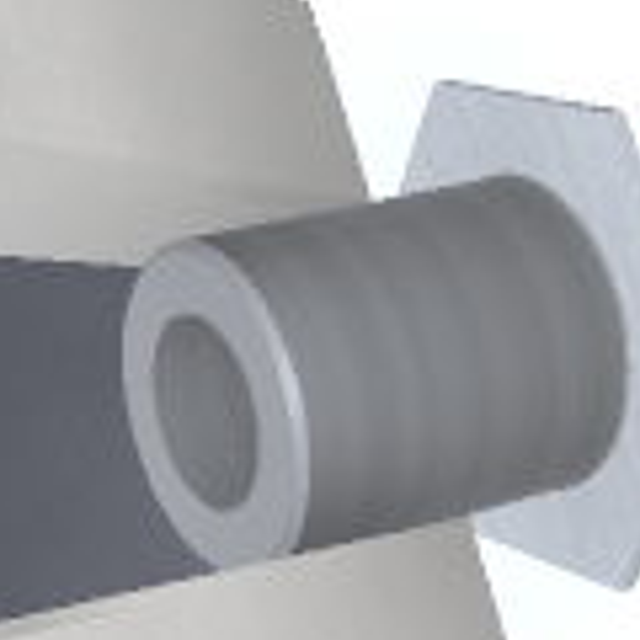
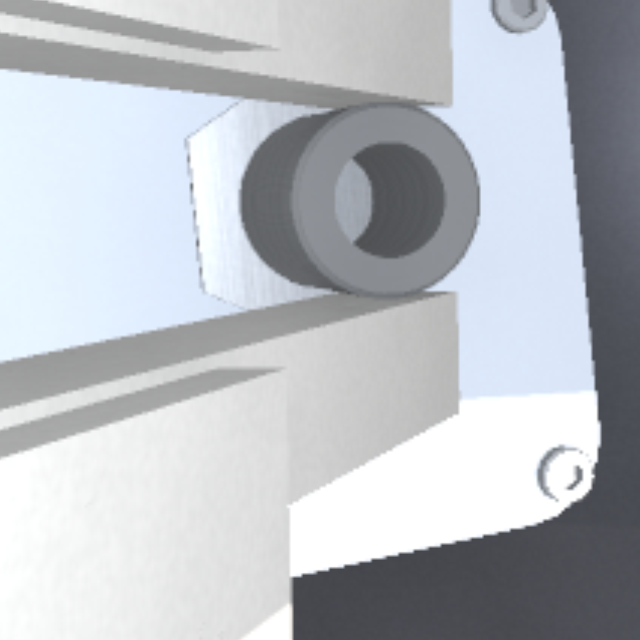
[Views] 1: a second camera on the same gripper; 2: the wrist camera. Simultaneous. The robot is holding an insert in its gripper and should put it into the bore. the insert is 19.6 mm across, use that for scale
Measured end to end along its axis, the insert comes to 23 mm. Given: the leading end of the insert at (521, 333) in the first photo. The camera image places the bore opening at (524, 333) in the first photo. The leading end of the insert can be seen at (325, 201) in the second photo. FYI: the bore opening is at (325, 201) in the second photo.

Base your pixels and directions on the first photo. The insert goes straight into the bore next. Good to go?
Yes. It's lined up and straight, so push it straight in.
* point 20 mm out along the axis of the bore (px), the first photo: (250, 399)
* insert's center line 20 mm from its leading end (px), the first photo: (245, 402)
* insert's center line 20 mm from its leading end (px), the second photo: (381, 200)
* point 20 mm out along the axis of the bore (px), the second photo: (379, 201)
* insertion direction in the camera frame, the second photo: [-0.38, 0.01, 0.93]
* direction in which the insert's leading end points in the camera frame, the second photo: [-0.39, 0.01, 0.92]
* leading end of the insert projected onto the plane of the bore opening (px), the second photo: (324, 201)
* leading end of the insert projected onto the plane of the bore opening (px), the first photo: (525, 332)
